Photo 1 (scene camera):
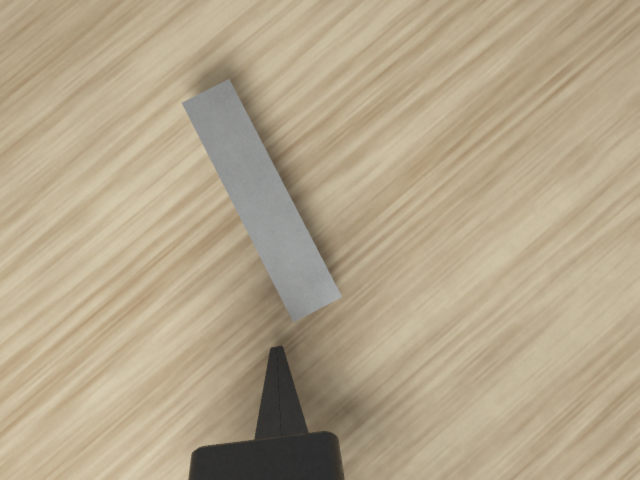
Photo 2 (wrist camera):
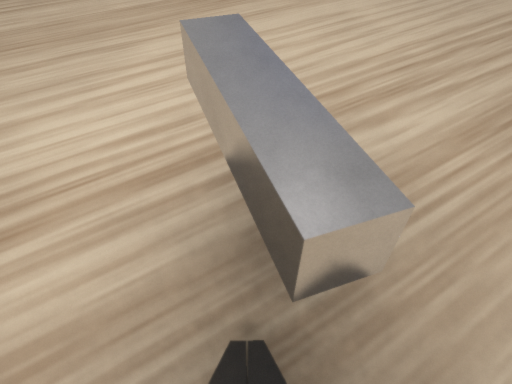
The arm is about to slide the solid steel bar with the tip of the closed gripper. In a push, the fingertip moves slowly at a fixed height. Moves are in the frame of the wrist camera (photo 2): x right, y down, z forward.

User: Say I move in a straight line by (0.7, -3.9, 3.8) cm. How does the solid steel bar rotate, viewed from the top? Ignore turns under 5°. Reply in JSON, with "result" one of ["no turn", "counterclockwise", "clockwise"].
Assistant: {"result": "counterclockwise"}

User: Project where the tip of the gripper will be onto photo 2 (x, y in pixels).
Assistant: (268, 197)

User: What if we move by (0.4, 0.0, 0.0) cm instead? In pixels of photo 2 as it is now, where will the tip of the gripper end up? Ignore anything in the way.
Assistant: (265, 357)
